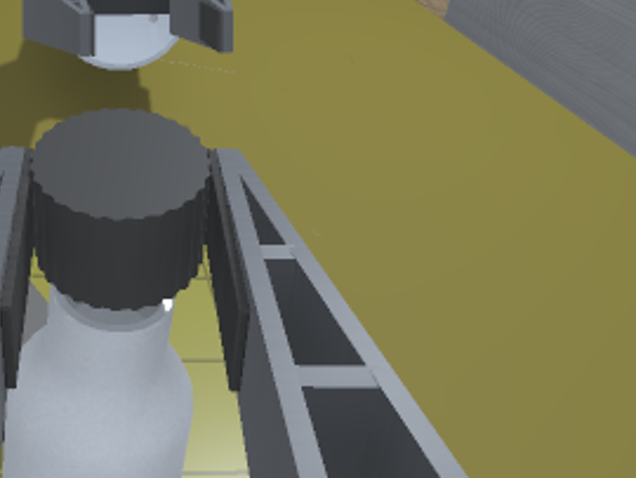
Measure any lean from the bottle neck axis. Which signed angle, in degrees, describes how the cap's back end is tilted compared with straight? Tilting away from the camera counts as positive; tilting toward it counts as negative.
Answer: -5.3°
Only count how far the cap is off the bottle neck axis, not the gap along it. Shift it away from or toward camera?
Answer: Away
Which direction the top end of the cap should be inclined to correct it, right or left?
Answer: It should be inclined to the right.
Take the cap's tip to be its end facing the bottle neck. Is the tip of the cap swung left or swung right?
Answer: It's swung right.
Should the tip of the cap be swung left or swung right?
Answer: It should be swung left.
